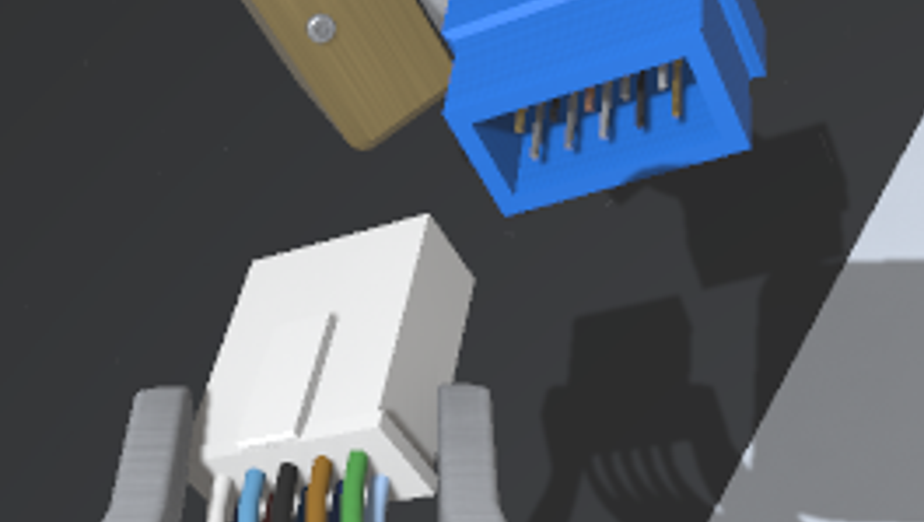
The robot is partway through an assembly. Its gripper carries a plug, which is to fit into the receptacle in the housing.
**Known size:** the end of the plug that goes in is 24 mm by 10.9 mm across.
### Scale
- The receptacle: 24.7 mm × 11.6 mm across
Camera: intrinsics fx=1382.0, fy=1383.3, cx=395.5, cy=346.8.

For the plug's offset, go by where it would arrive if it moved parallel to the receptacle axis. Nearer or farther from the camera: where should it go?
nearer
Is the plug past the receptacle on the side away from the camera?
Yes
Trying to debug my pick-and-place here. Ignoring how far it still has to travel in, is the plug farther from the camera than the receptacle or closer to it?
Farther
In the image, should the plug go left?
No
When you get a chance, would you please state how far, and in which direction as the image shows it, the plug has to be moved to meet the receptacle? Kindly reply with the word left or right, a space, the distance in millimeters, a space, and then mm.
right 23 mm
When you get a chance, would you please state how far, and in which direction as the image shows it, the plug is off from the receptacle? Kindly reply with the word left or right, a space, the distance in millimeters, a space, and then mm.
left 23 mm
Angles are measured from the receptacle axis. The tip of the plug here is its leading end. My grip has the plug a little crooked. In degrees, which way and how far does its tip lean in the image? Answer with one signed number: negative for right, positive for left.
-2°
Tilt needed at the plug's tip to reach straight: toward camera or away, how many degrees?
Away, 2°
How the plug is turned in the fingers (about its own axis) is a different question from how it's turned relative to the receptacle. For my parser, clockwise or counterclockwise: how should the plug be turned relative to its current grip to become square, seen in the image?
clockwise
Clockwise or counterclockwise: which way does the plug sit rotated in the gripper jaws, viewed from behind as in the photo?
Counterclockwise
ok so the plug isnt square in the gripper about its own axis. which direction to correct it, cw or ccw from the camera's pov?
cw
